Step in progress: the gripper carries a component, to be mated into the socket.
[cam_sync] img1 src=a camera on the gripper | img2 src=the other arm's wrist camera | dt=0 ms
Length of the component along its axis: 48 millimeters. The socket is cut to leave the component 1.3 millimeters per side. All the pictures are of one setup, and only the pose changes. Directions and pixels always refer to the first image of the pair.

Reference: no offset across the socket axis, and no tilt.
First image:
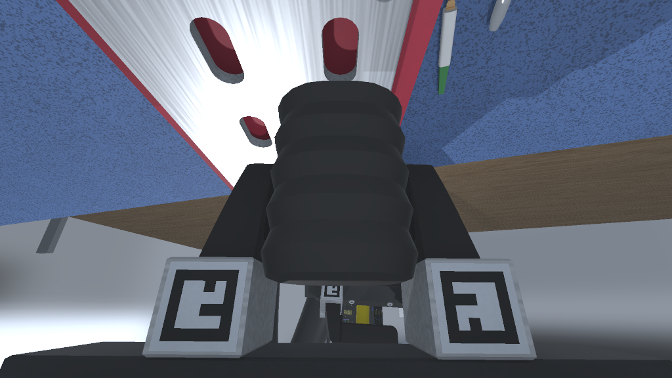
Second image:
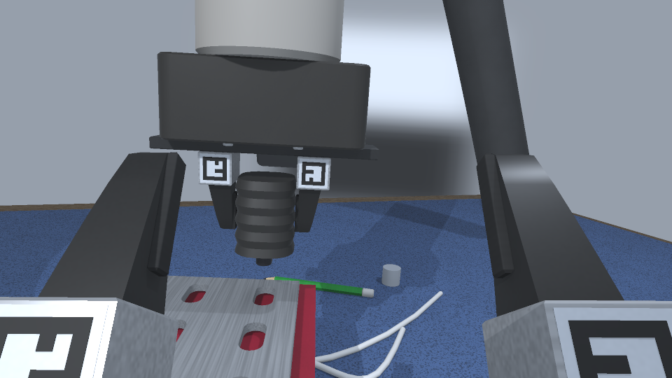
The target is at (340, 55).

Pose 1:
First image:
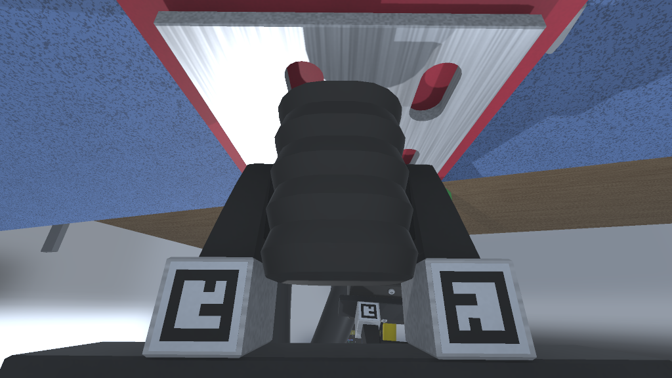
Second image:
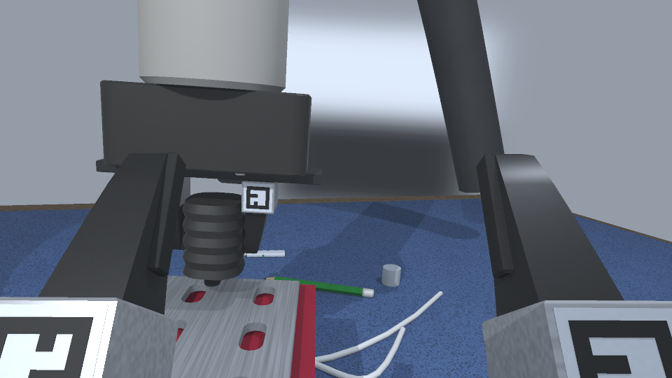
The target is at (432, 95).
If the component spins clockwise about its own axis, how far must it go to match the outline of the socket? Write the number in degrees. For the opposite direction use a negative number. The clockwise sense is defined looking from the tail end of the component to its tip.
0
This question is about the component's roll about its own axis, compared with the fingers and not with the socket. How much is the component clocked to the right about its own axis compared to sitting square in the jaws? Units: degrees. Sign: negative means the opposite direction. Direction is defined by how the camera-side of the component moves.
0
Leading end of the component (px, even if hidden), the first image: (340, 109)

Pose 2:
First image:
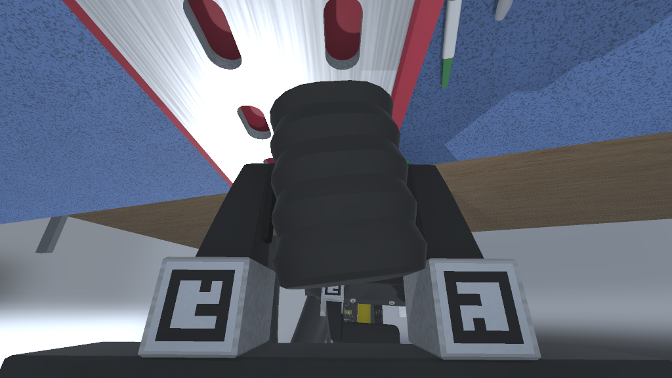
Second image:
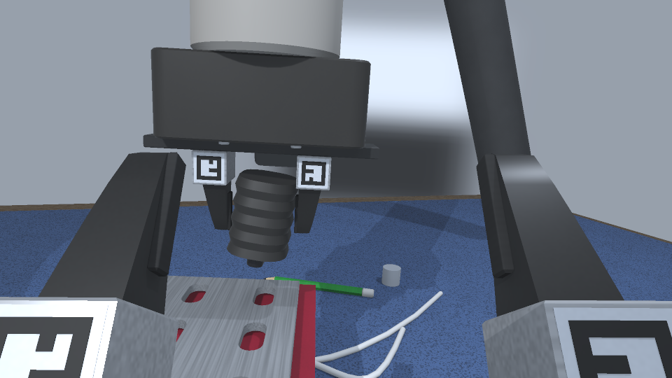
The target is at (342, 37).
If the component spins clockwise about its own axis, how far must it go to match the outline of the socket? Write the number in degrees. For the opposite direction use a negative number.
-3
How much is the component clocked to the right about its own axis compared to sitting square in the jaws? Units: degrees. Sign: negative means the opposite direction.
3
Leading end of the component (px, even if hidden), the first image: (329, 109)

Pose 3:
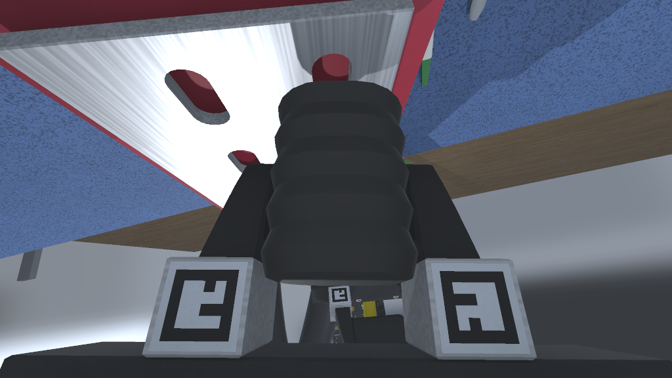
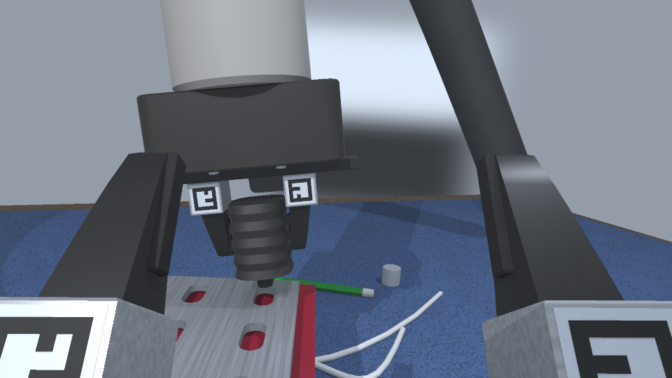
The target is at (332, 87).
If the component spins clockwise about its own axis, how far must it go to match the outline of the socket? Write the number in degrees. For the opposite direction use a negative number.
0
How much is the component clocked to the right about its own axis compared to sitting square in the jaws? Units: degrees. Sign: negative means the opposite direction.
0
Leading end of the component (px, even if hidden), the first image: (340, 109)

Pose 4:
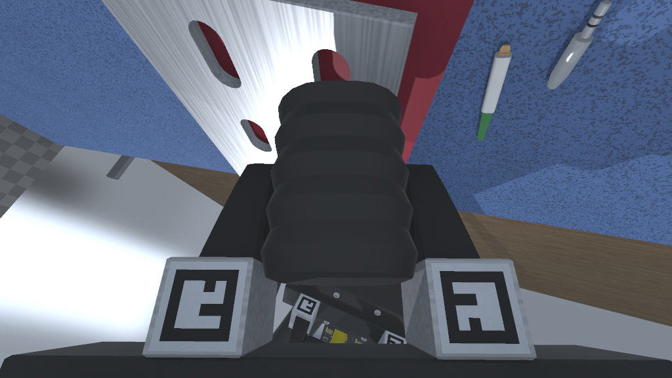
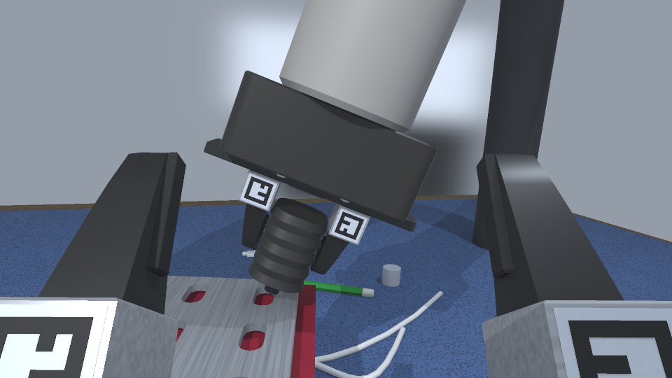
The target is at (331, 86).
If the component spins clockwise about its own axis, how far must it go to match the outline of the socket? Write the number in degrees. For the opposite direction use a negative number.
-1
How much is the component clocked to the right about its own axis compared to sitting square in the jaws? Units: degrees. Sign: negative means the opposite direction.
0
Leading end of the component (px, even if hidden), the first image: (340, 109)

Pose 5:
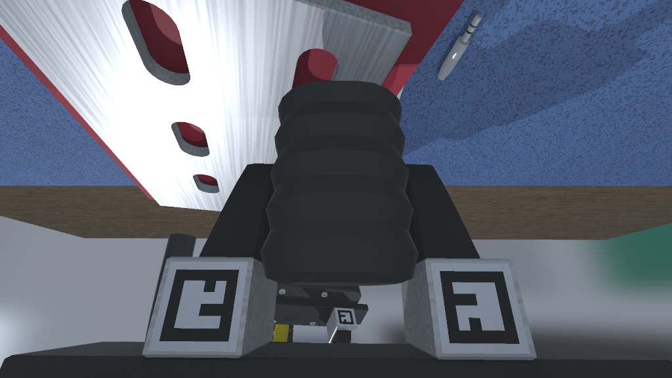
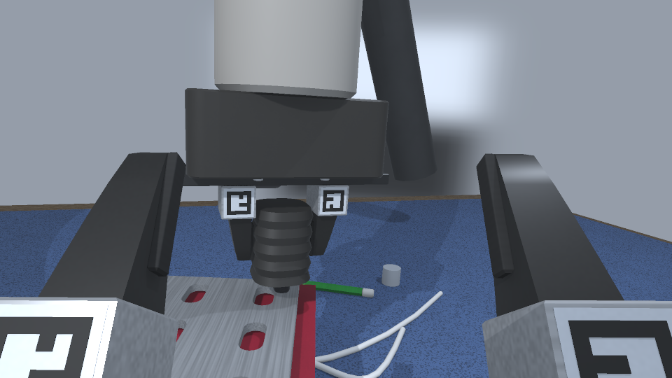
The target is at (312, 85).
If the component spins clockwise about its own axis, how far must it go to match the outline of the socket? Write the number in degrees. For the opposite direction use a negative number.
17
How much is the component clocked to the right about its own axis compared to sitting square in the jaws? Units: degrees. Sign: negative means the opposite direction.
0
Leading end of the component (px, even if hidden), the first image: (340, 109)
